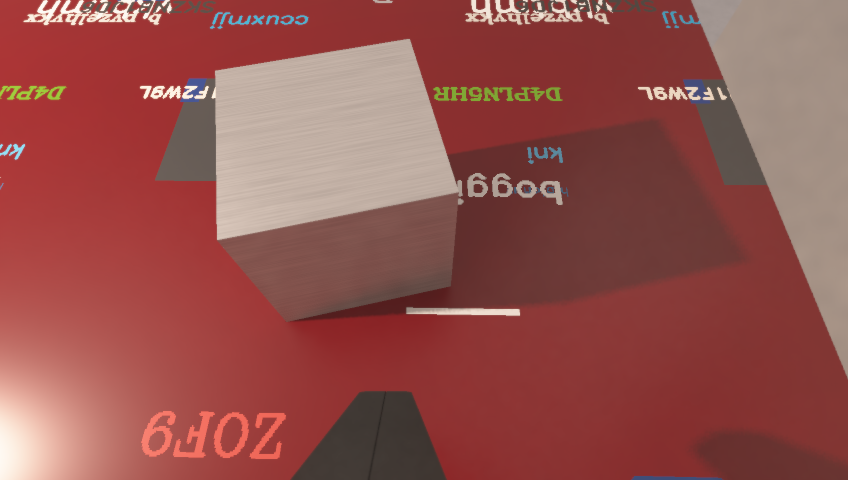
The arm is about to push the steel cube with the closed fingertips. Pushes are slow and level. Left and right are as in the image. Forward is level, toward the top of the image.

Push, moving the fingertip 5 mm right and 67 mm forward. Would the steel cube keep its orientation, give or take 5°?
No.

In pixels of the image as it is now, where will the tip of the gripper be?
(411, 158)

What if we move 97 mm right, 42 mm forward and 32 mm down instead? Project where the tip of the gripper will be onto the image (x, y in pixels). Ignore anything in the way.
(704, 281)

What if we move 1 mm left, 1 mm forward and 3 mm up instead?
(379, 394)

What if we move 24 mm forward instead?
(390, 300)
